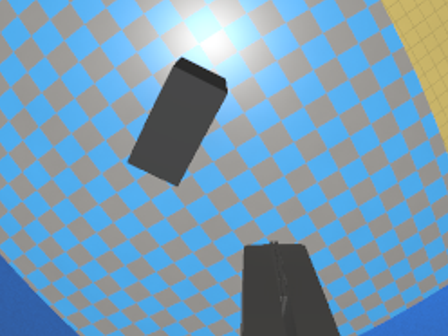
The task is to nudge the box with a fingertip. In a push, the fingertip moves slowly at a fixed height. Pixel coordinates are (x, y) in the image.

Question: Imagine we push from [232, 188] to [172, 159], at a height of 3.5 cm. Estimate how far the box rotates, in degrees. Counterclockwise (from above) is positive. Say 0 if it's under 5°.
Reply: -22
